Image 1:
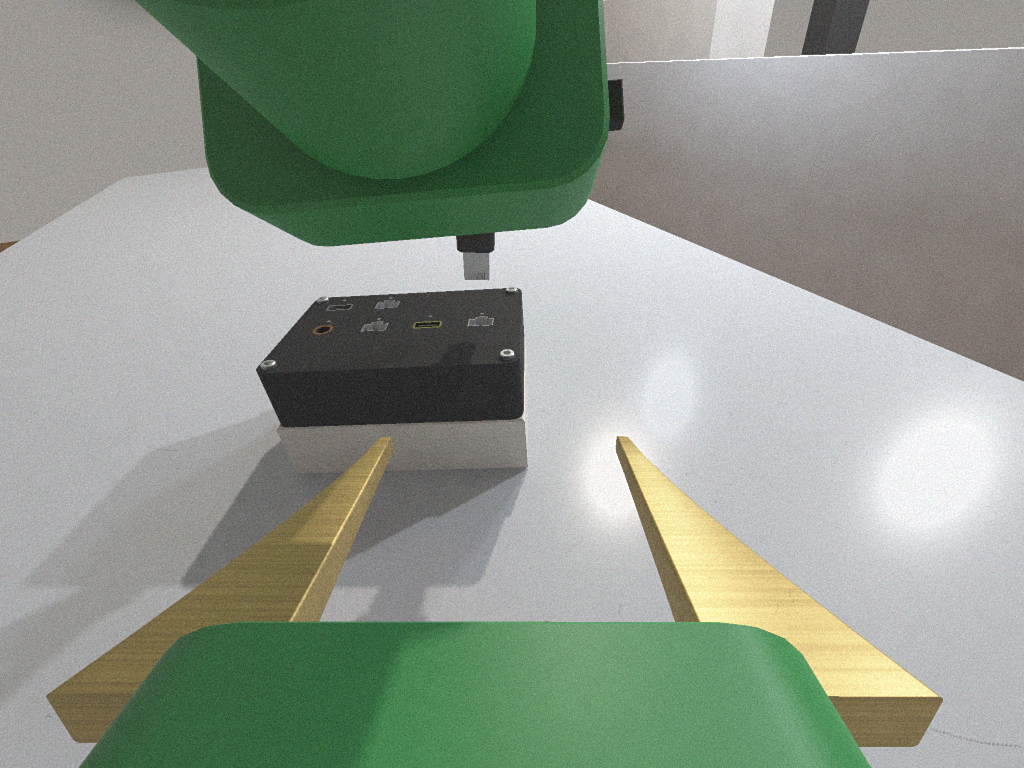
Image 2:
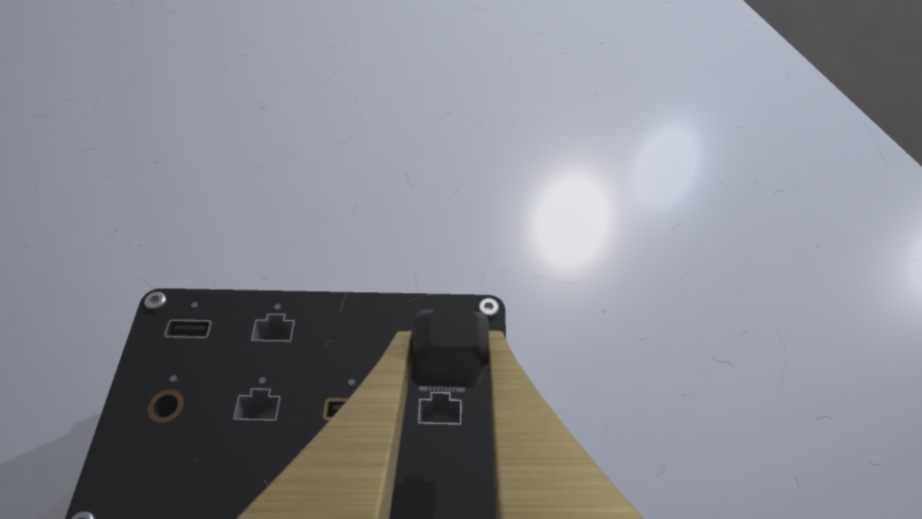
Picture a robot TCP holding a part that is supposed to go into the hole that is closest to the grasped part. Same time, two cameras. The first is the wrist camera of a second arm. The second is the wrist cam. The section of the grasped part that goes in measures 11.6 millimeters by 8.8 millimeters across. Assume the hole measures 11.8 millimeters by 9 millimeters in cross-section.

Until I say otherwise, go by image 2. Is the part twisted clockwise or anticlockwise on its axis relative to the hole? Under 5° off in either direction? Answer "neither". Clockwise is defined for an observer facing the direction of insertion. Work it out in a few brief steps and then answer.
Across its leading end, its midline runs from (419, 378) to (463, 379)
Matched to the hole, that would run from (419, 377) to (463, 380)
So it's rolled about 1° anticlockwise
So: neither

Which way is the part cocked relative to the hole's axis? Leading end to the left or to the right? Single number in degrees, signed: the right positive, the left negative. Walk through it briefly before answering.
Leading end at (441, 379)
30 mm back along its center line: (450, 341)
If it were straight, that would be at (439, 325)
The difference has a component of 10.3 px to the right
At about 4.52 px/mm, that's 10.3 / 4.52 = 2.3 mm
Its tail end leans asin(2.3 / 30) = 4° that way, so its leading end points to the left
So: -4

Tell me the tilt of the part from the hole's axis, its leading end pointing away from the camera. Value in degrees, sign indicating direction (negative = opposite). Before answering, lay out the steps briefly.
If it were straight, the part would be seen about 23° from end-on
It's seen about 16° from end-on
Its tail end leans 23 - 16 = 7° nearer to the camera, so its leading end points further from the camera
So: 7
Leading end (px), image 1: (477, 276)
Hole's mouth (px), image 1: (480, 322)
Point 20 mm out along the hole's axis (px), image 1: (476, 284)
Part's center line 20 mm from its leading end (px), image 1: (475, 235)
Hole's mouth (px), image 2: (439, 411)
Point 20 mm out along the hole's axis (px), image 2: (438, 384)
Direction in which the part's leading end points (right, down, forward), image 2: [-0.09, 0.45, 0.89]
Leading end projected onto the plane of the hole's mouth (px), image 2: (443, 411)
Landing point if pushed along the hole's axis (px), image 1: (482, 321)

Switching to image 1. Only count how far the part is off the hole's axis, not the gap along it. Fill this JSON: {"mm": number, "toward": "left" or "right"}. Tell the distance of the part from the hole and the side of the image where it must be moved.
{"mm": 1.0, "toward": "left"}

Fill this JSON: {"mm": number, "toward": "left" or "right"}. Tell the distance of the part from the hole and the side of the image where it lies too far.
{"mm": 1.0, "toward": "right"}
